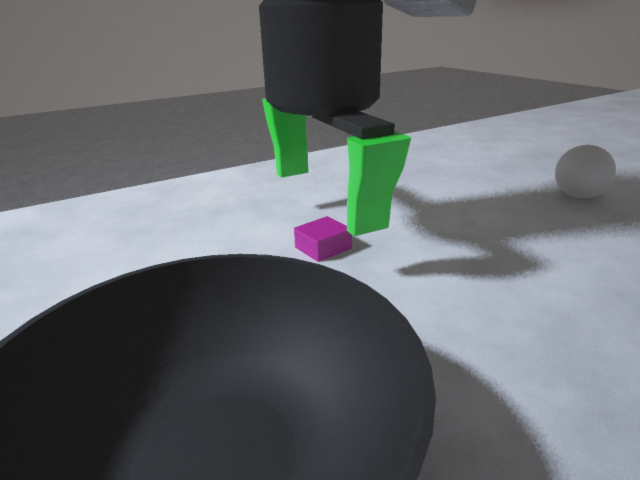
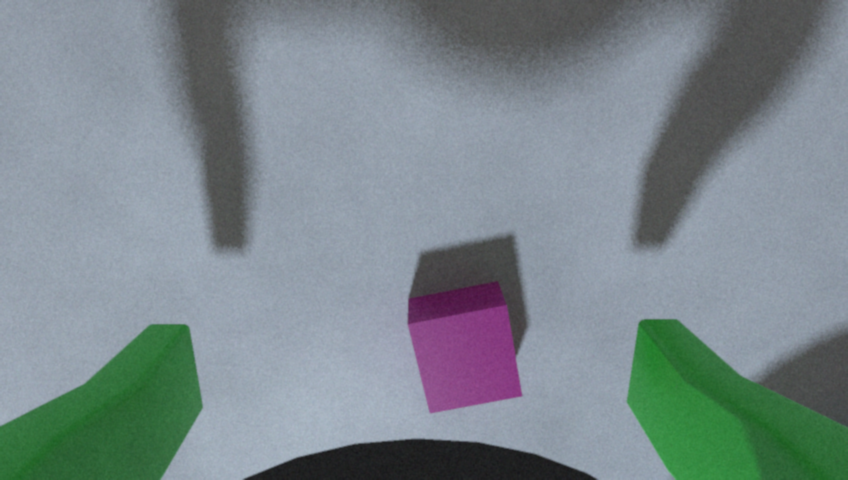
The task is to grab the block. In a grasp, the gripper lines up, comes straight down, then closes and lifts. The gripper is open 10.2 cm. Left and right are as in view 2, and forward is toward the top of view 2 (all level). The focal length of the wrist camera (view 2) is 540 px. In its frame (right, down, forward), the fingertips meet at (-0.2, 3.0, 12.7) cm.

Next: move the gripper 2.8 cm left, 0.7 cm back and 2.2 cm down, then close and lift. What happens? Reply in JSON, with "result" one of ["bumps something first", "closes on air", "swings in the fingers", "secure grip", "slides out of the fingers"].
{"result": "bumps something first"}
